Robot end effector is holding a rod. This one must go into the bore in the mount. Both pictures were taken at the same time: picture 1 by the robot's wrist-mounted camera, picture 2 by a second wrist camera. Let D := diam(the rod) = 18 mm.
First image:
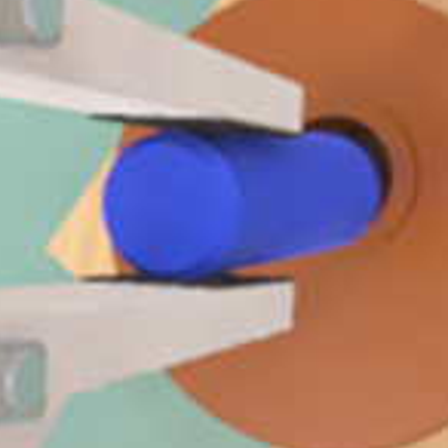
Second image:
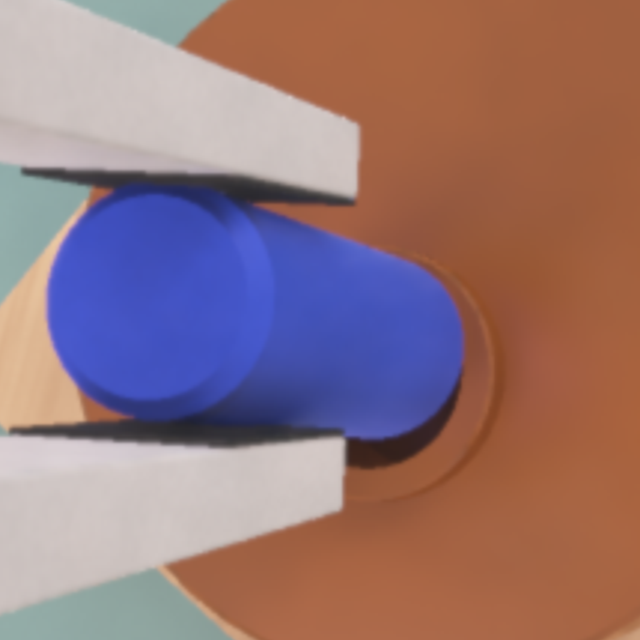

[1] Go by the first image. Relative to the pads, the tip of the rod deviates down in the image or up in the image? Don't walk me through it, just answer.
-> up

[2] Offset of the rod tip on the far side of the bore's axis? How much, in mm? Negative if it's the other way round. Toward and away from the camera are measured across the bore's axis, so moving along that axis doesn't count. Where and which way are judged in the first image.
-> +1
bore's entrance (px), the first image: [334, 175]
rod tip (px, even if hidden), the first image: [328, 191]
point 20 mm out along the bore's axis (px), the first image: [280, 179]
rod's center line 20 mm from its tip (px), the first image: [272, 196]
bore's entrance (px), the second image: [369, 372]
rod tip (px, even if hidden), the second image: [380, 347]
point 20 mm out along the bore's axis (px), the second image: [290, 358]
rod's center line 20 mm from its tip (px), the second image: [302, 330]
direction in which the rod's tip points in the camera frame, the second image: [0.13, 0.07, 0.99]
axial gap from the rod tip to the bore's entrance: 0 mm
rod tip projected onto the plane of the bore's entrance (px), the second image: [381, 348]
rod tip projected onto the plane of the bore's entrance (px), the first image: [328, 191]

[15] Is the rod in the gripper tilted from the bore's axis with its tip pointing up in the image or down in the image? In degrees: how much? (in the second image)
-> 0°

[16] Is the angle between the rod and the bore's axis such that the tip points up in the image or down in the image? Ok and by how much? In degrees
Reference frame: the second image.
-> 0°
